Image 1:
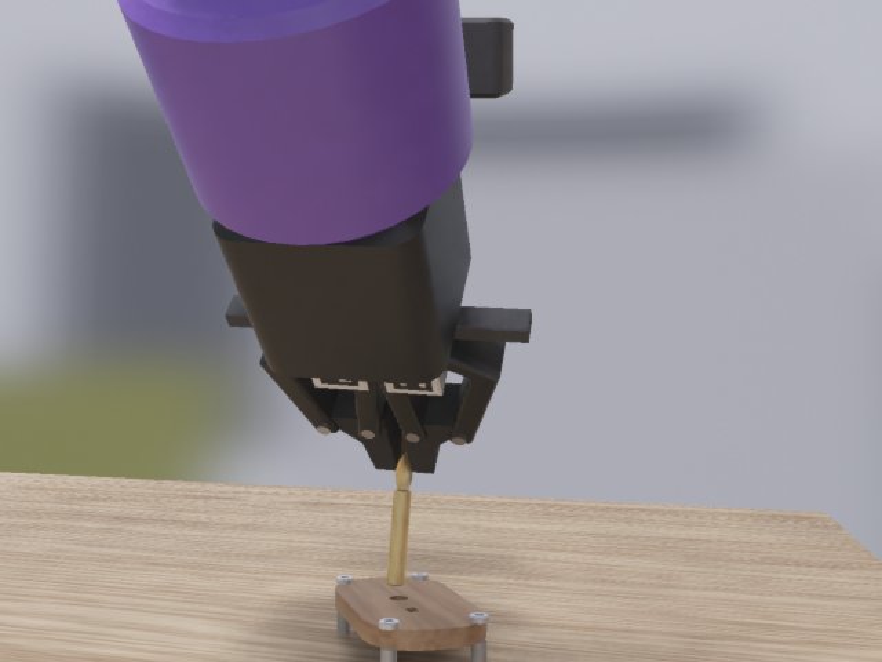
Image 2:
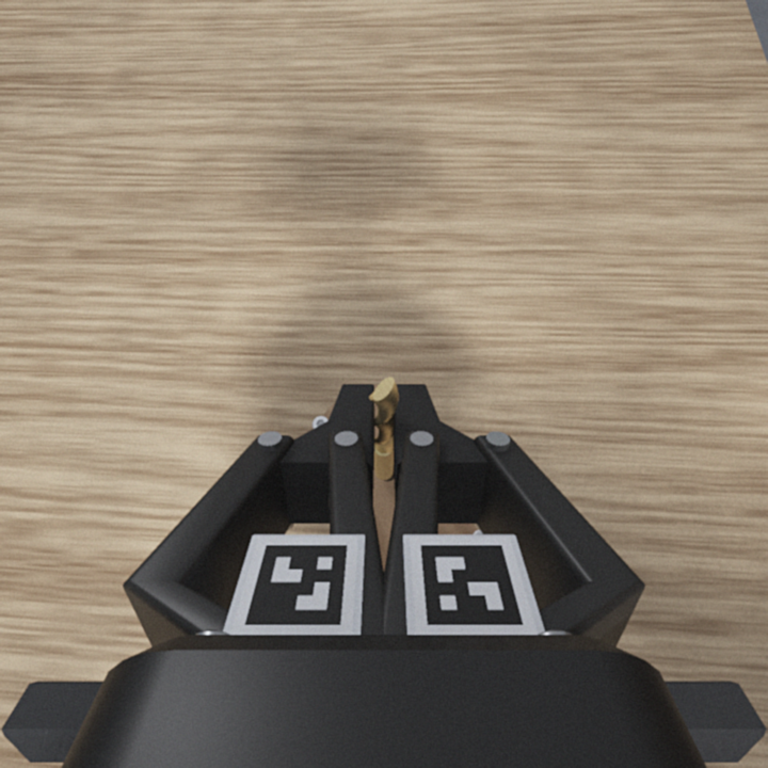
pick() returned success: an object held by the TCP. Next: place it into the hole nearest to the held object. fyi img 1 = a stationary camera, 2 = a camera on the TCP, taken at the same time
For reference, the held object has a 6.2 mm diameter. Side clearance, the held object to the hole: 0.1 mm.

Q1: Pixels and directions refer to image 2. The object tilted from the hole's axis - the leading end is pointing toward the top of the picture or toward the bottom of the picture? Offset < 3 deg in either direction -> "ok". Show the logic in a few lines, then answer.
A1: Leading end at (383, 471)
50 mm back along its center line: (383, 424)
If it were straight, that would be at (373, 436)
The difference has a component of 12.6 px toward the top of the picture
At about 3.97 px/mm, that's 12.6 / 3.97 = 3.2 mm
Its back end leans asin(3.2 / 50) = 4° that way, so its leading end points toward the bottom of the picture
So: Down
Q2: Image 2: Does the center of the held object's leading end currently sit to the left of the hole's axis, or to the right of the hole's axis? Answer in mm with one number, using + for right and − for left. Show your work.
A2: Leading end at (383, 471), hole at (387, 472)
Gap along the axis ≈ 4.4 mm
Pushed straight in, it lands at (384, 473)
Its miss has a component of 3.2 px left
Scale that way ≈ 2.8 px/mm
Offset = 3.2 / 2.8 = 1.1 mm
So: -1.1
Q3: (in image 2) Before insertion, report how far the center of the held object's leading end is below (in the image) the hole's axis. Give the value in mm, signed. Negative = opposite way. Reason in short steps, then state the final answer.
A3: Leading end at (383, 471), hole at (387, 472)
Gap along the axis ≈ 4.4 mm
Pushed straight in, it lands at (384, 473)
Its miss has a component of 1.4 px toward the bottom of the picture
Scale that way ≈ 2.82 px/mm
Offset = 1.4 / 2.82 = 0.5 mm
So: 0.5
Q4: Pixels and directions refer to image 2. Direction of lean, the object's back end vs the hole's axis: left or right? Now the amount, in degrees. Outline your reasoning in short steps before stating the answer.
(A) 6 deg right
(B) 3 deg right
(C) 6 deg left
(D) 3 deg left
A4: Leading end at (383, 471)
50 mm back along its center line: (383, 424)
If it were straight, that would be at (373, 436)
The difference has a component of 10.1 px right
At about 4.08 px/mm, that's 10.1 / 4.08 = 2.5 mm
Its back end leans asin(2.5 / 50) = 3° that way, so its leading end points left
So: B
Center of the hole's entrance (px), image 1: (398, 598)
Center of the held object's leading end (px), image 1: (395, 584)
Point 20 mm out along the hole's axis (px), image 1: (399, 538)
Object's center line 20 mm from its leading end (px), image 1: (399, 525)
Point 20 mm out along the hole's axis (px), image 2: (385, 461)
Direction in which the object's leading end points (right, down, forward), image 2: [0.00, 0.41, 0.91]
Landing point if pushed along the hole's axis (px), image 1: (394, 598)
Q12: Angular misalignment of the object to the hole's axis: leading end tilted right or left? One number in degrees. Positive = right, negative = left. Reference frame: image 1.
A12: -4
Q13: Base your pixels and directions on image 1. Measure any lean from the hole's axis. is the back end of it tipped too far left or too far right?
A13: right
